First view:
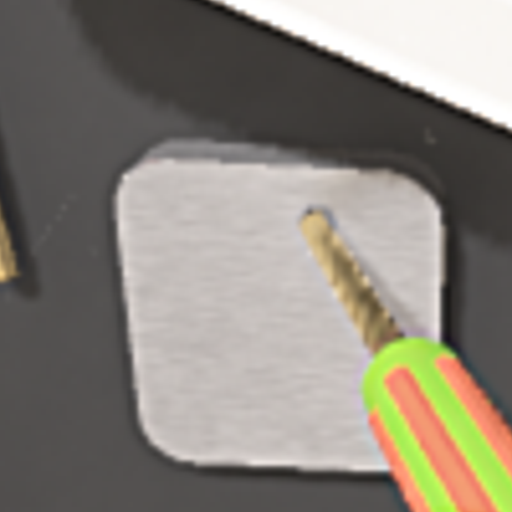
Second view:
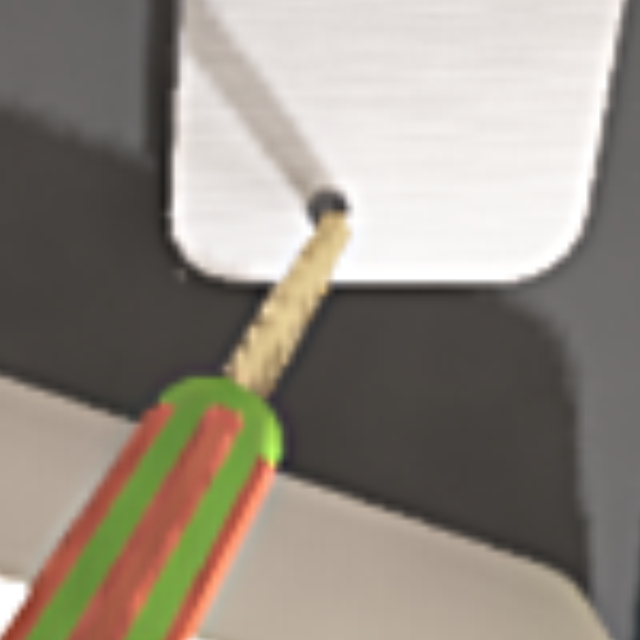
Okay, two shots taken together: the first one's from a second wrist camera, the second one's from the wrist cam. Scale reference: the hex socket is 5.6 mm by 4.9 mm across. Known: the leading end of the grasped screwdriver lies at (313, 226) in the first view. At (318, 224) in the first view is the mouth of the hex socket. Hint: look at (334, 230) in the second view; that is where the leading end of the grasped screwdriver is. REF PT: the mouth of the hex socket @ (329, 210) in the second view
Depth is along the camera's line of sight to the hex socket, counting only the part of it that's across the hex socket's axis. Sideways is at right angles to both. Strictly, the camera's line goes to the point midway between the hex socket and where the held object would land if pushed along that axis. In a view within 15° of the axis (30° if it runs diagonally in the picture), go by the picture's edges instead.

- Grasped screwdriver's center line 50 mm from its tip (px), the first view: (386, 343)
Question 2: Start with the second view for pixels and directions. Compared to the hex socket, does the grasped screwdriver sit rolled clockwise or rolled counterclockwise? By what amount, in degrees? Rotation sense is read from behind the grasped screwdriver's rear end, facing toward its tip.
Hard to tell from this view: probably between 19° clockwise and 19° counterclockwise. I'd look again from closer, or from another side.
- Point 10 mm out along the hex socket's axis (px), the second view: (342, 234)
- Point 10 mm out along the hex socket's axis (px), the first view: (308, 245)
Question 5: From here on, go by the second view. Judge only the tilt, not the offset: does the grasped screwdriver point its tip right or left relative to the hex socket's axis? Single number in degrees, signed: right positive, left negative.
18
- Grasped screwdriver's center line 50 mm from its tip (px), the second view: (246, 382)
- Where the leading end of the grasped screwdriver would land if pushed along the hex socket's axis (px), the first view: (318, 217)
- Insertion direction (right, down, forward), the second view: [0.00, -0.50, 0.87]
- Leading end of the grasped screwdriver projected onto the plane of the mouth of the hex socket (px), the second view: (328, 220)
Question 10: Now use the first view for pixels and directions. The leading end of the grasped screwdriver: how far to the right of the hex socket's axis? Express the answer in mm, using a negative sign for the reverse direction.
-1
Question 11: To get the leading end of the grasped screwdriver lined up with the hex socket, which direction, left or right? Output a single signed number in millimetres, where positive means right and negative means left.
1
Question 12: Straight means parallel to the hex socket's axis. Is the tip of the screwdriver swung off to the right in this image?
No.
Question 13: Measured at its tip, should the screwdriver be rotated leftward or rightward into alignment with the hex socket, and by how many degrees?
Rightward, 18°
